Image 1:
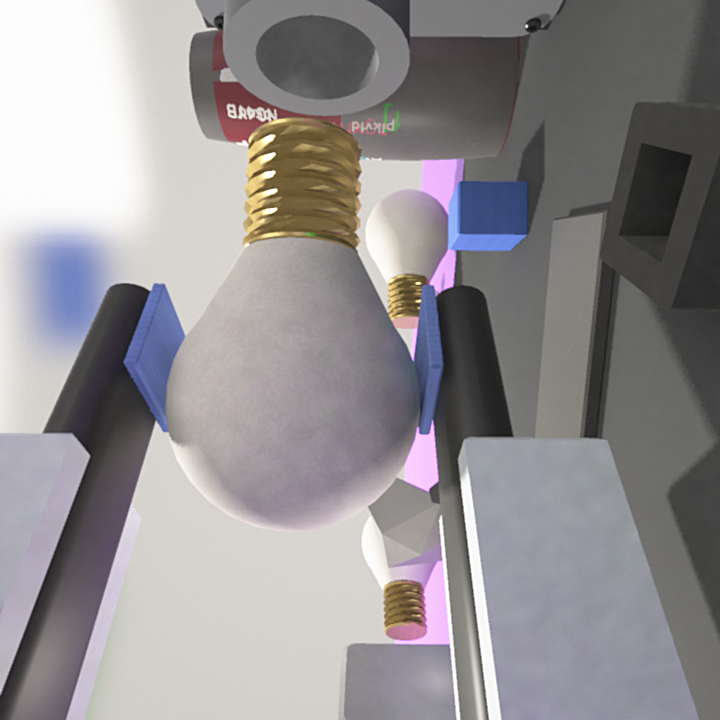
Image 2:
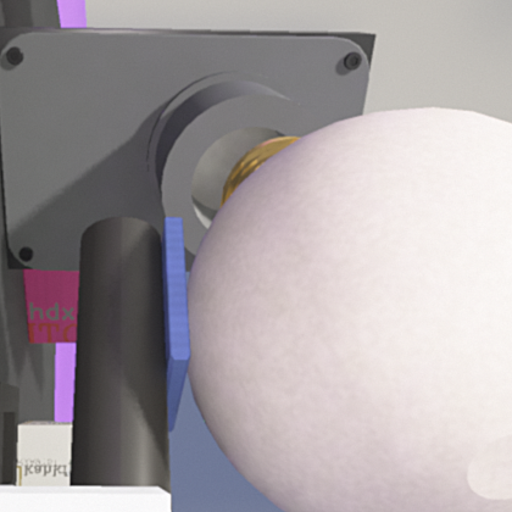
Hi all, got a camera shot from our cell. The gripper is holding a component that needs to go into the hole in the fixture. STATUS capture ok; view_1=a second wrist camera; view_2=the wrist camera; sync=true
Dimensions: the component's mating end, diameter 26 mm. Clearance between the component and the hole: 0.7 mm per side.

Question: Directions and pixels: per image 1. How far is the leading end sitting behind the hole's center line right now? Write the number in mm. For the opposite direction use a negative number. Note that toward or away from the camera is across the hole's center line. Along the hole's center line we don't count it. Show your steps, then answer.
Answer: Image 1: leading end at [305, 147], hole at [317, 62]
Image 2: leading end at [281, 197], hole at [250, 187]
Let g be the gap along the axis, d the offset away from image 1's camera, and s the offset to the right in image 1
s ≈ -2.3 mm
In image 1 it looks 16.9 mm out along the axis: 0.81 g + 0.59 d + 0.01 s = 16.9
In image 2 it looks 5.6 mm out along the axis: 0.32 g - 0.65 d - 0.68 s = 5.6
Solving: g = 18.7 mm, d = 3.0 mm
=> 3.0

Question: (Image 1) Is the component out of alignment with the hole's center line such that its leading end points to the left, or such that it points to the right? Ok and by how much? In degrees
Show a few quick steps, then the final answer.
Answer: Leading end at [305, 147]
50 mm back along its center line: [297, 367]
If it were straight, that would be at [299, 367]
The difference has a component of 1.7 px to the left
At about 4.7 px/mm, that's 1.7 / 4.7 = 0.4 mm
Its back end leans asin(0.4 / 50) = 0° that way
=> 0°

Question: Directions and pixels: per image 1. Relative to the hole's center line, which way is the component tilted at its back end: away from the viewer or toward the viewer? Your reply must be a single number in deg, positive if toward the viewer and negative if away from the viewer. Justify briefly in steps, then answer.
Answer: If it were straight, the component would be seen about 61° from end-on
It's seen about 61° from end-on
Its back end leans 61 - 61 = 0°
=> 0
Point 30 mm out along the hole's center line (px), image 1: [314, 189]
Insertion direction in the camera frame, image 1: [0.01, -0.99, 0.12]
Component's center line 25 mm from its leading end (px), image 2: [317, 239]
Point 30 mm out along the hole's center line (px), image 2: [280, 228]
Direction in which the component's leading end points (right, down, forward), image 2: [-0.02, -0.45, 0.89]
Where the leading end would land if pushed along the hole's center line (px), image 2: [262, 175]
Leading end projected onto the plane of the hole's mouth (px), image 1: [307, 70]

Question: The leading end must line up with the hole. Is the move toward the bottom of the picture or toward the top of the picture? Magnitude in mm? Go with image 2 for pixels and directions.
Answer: 2.8 mm down

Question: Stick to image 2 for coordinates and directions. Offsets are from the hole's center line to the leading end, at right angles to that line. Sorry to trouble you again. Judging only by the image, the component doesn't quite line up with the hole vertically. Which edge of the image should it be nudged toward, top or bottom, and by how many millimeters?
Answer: Bottom, 2.8 mm

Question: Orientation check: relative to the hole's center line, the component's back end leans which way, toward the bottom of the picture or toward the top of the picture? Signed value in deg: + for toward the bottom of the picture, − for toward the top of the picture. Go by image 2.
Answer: 0
